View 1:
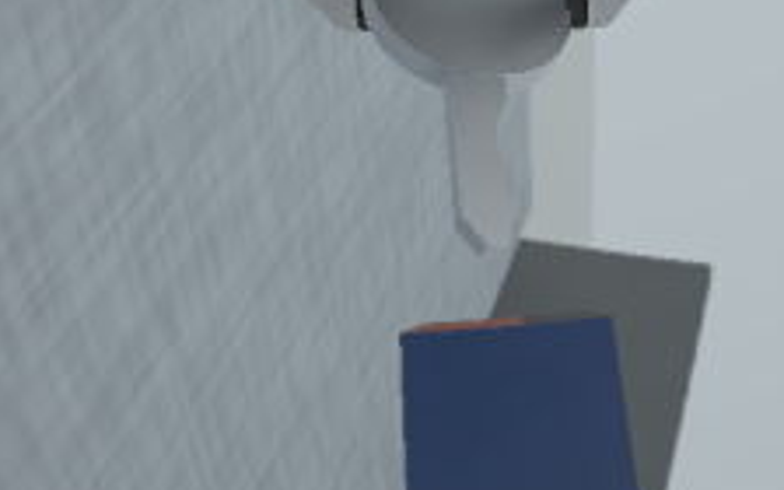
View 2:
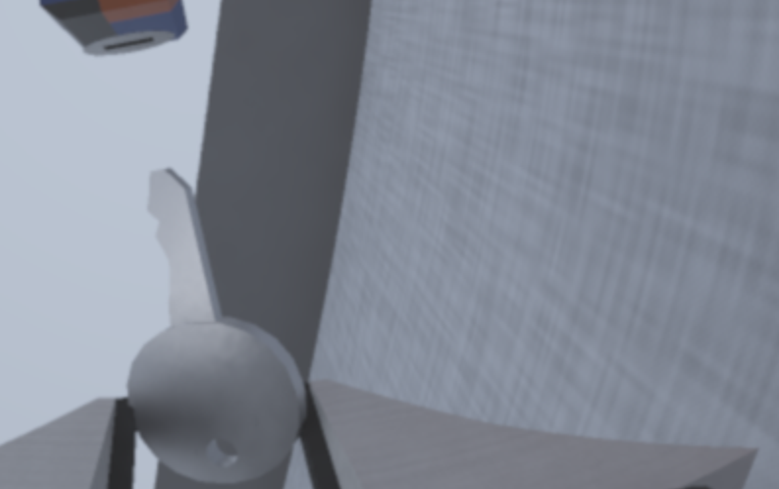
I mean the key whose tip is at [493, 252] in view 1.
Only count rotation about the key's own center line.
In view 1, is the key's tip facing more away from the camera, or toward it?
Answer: toward
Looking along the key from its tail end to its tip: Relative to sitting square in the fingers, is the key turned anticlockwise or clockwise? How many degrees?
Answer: anticlockwise, 22°
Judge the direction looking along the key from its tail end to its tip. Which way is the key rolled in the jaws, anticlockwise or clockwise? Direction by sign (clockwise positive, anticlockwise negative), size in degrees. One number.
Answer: -22
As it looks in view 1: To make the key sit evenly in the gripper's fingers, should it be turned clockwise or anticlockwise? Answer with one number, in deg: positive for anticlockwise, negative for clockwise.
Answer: 22
